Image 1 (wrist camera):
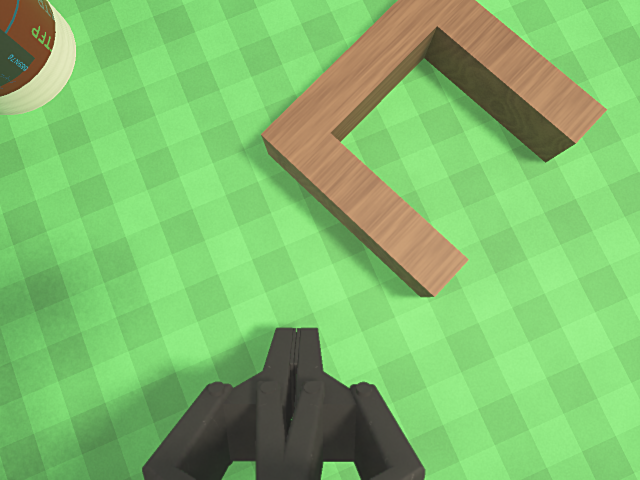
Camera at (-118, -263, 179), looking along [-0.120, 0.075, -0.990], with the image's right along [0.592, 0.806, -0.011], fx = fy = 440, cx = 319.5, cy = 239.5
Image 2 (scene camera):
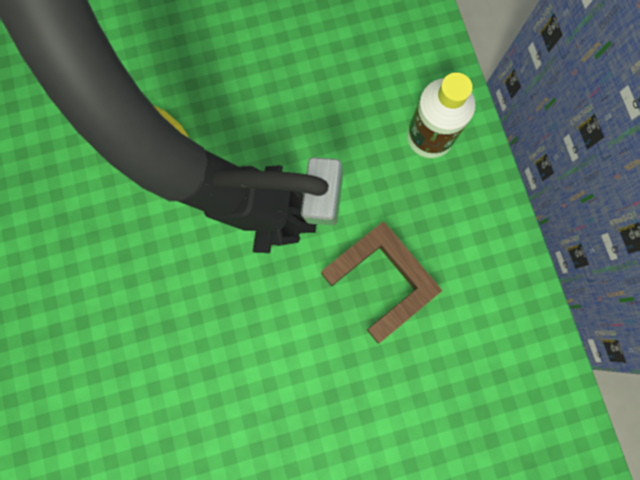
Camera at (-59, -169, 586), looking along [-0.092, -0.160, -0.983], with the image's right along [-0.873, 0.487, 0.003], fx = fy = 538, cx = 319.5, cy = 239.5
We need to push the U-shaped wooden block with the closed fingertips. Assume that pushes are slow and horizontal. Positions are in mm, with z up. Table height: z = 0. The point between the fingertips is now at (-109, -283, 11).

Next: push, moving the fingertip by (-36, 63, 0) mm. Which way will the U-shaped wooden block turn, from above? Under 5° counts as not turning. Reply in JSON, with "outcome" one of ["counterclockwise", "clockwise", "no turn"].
{"outcome": "no turn"}

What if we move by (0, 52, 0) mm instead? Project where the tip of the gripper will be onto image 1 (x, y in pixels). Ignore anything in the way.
(407, 271)

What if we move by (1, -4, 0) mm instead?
(290, 363)

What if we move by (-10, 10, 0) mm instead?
(304, 316)
